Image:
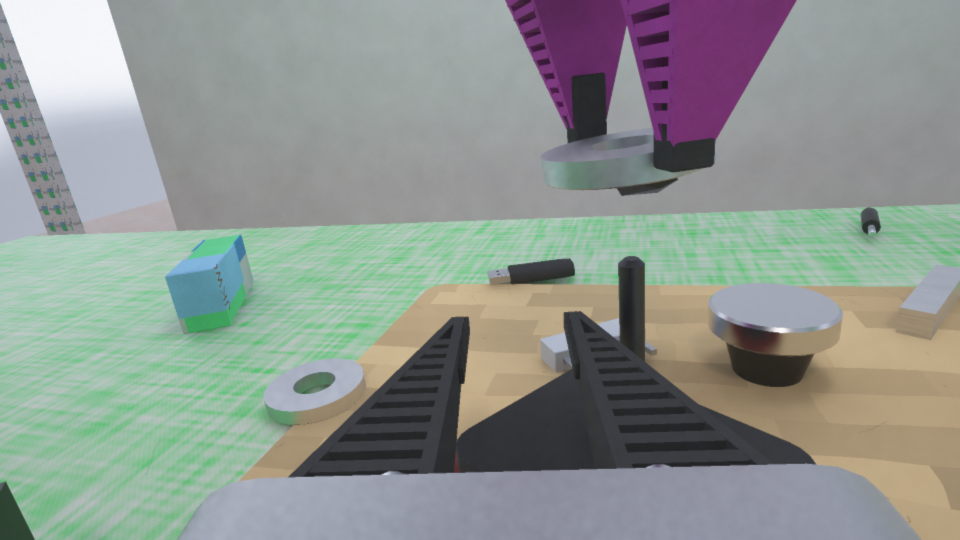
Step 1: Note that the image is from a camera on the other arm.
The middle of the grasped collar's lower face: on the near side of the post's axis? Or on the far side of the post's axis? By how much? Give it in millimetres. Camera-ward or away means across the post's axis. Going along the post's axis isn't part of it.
0 mm
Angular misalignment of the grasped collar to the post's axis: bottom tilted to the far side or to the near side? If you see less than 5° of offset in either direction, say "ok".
ok
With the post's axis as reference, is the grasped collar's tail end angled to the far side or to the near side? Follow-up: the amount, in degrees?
Near side, 1°
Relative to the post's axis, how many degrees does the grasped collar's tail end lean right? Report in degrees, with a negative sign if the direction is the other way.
-4
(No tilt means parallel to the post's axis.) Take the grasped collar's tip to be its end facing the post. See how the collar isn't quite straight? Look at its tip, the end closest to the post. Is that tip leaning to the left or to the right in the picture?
Right
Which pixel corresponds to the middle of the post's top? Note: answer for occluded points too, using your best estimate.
(631, 258)
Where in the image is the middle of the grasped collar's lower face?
(626, 168)
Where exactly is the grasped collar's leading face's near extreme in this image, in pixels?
(626, 187)
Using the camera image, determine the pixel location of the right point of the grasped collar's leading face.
(715, 156)
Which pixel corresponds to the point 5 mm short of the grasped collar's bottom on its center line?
(624, 146)
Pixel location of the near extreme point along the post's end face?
(631, 260)
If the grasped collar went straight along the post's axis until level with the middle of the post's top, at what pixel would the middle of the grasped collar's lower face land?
(627, 257)
